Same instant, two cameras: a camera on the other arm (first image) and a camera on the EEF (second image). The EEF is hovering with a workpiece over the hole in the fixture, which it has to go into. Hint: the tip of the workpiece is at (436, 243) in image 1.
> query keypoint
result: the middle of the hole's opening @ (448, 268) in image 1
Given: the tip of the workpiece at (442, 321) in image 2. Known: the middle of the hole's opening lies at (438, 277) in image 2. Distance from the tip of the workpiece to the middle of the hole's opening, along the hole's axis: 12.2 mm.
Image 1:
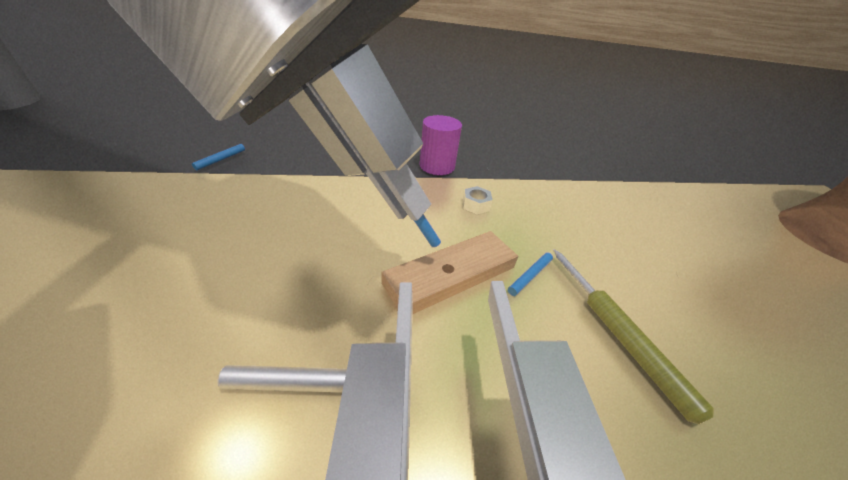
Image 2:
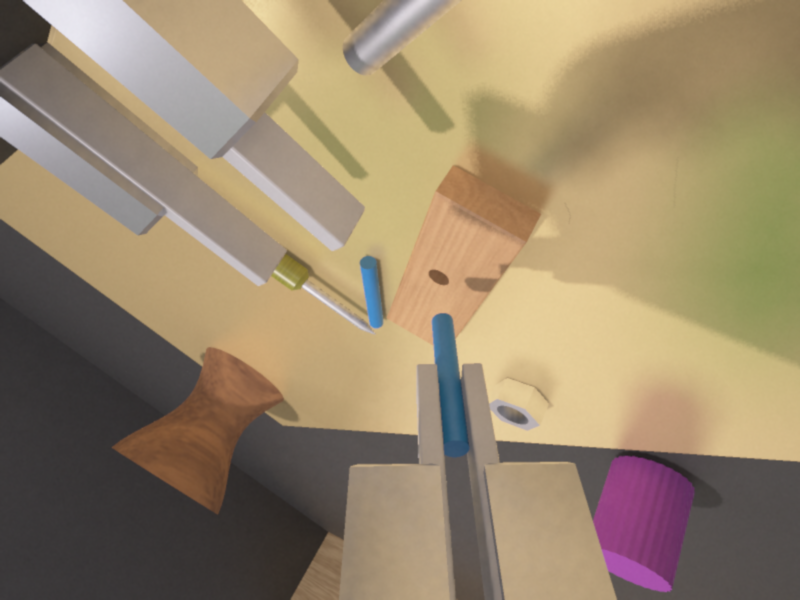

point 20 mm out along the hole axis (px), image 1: (454, 235)
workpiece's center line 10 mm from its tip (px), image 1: (424, 226)
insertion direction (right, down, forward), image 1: [-0.08, 0.73, 0.68]
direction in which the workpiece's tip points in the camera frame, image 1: [0.49, 0.70, 0.52]
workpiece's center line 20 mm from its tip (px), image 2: (449, 387)
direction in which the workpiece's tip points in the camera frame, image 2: [0.00, -0.62, 0.79]
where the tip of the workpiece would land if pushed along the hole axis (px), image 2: (464, 281)
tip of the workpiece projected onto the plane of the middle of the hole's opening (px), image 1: (433, 263)
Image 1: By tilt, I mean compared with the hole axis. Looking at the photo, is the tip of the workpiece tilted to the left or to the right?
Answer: To the right.
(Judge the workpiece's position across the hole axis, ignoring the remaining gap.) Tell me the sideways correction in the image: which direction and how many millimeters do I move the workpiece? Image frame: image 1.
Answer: Right, 7.1 mm
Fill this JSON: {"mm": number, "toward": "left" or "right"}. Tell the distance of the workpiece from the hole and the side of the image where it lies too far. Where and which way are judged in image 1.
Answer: {"mm": 7.1, "toward": "left"}
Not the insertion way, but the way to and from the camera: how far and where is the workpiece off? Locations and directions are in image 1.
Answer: 1.7 mm too far from the camera
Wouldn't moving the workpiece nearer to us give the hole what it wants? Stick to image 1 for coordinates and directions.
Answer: Yes
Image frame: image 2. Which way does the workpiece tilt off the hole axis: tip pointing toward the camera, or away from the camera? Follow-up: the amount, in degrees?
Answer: away, 27 degrees
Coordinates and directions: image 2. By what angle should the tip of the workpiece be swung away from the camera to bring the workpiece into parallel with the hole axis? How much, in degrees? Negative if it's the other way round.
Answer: -27
